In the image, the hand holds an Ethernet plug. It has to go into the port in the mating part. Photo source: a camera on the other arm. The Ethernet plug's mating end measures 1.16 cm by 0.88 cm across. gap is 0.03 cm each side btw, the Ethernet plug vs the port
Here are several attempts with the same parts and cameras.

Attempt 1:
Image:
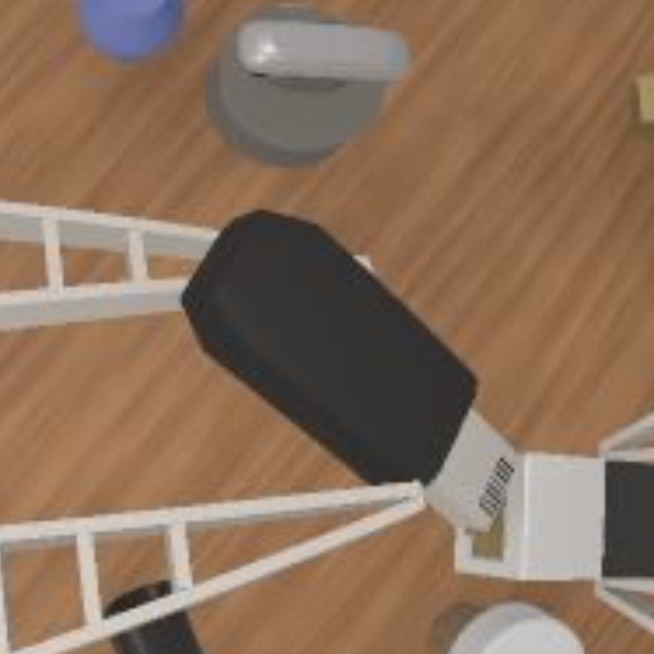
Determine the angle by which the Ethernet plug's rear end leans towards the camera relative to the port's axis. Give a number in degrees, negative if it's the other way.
10.1
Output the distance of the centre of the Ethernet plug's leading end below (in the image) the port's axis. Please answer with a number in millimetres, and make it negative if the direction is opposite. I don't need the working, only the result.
-3.1
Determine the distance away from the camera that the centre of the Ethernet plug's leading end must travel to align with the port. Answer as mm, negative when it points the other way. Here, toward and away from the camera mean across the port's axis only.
3.9
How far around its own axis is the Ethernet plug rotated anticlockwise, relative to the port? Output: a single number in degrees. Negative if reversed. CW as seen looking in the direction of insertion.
-2.2
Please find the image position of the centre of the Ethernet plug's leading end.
[488, 493]
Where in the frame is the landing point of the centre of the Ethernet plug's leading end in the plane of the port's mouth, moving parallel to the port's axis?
[506, 494]

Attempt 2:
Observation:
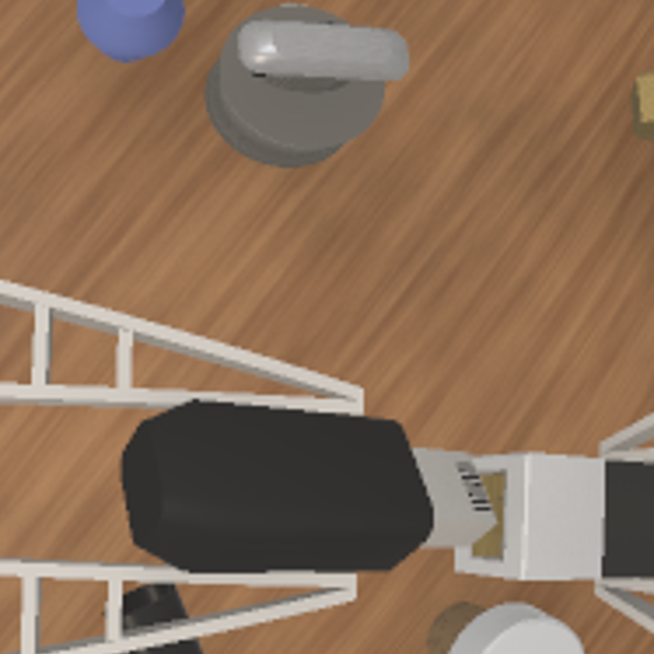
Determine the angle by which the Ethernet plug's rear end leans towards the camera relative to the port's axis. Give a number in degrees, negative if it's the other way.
7.4
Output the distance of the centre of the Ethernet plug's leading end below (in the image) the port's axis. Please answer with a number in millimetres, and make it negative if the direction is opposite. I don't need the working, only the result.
-2.1
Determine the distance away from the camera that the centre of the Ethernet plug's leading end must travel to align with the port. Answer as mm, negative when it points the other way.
0.0
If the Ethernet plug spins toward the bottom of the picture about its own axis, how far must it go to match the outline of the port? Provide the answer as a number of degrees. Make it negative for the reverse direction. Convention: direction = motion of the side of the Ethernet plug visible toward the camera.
31.8
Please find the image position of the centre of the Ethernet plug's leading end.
[470, 499]
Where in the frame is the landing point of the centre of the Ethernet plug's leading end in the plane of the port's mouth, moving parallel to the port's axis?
[489, 500]
